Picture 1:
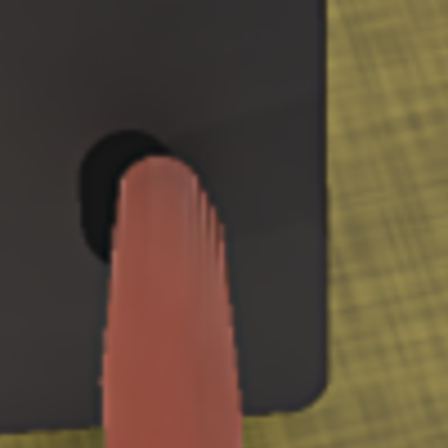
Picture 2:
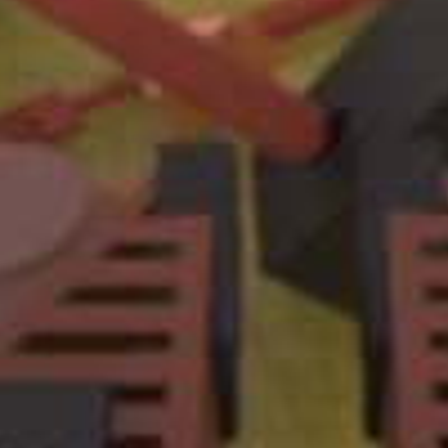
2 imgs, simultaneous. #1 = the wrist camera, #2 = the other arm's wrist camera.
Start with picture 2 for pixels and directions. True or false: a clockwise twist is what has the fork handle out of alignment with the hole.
False
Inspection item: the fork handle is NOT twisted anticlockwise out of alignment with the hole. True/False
False
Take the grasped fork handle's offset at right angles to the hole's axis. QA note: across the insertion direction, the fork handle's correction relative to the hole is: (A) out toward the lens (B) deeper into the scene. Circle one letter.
B
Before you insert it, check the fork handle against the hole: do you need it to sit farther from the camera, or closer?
Farther
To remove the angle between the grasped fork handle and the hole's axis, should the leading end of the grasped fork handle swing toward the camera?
no
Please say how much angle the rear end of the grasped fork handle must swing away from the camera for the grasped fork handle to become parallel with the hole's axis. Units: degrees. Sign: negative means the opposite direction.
-3
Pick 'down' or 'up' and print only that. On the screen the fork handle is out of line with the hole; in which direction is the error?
down
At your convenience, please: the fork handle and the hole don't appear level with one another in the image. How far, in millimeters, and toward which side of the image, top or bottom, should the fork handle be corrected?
Toward the top, 2.2 mm
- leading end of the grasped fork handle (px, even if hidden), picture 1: (169, 205)
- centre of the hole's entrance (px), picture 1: (129, 200)
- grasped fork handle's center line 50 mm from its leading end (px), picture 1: (172, 367)
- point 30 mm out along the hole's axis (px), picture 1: (144, 288)
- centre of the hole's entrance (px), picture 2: (326, 136)
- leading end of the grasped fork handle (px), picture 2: (316, 143)
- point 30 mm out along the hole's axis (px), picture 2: (206, 71)
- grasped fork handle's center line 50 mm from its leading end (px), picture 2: (108, 17)
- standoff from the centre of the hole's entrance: 2.9 mm
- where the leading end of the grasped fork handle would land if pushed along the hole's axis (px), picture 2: (327, 149)
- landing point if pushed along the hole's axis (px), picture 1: (168, 198)
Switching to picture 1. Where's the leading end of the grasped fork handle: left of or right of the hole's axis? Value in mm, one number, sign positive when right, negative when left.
4.1
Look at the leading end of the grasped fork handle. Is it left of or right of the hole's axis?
right
